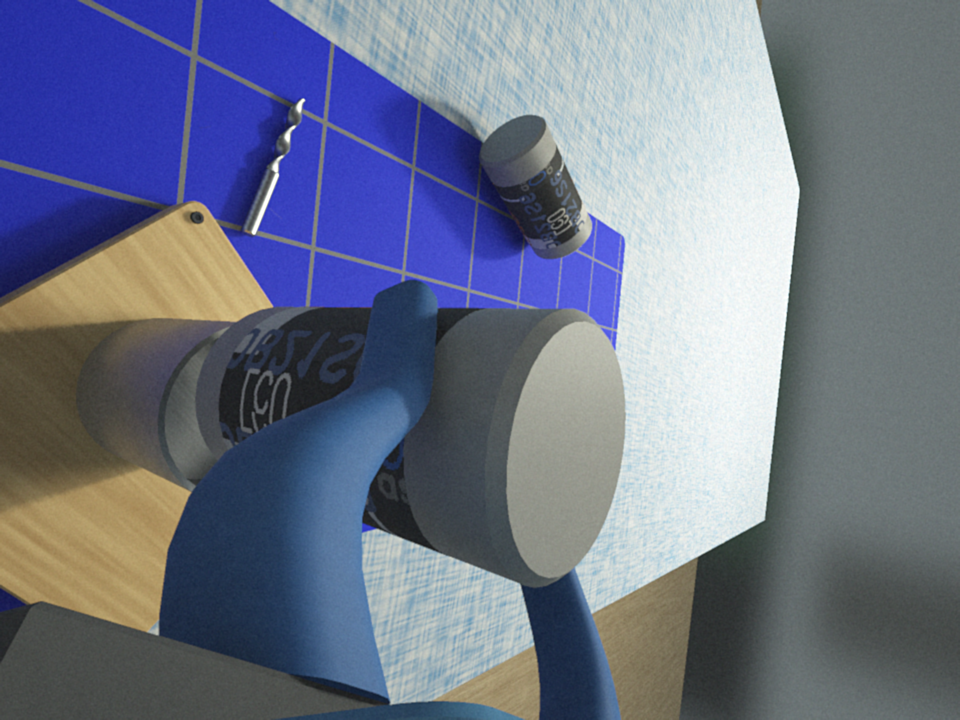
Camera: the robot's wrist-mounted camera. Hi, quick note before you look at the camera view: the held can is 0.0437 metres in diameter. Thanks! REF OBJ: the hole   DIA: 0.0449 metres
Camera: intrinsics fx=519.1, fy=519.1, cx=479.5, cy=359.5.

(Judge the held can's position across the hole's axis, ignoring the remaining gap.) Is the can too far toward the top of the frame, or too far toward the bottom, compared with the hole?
Too far toward the top
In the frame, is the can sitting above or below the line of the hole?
Above
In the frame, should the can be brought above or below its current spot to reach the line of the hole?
Below
